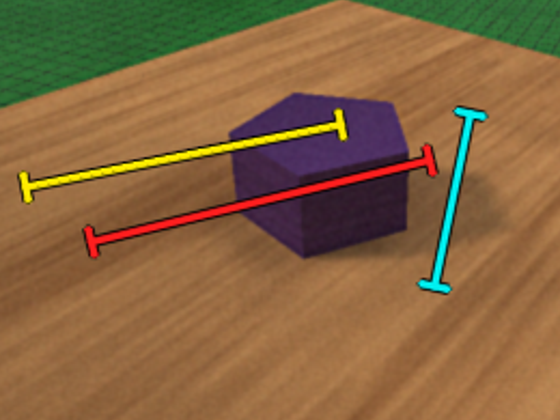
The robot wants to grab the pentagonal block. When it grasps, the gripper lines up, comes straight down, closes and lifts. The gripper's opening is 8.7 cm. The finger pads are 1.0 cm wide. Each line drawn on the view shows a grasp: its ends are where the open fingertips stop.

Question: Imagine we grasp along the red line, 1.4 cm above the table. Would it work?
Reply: Yes.
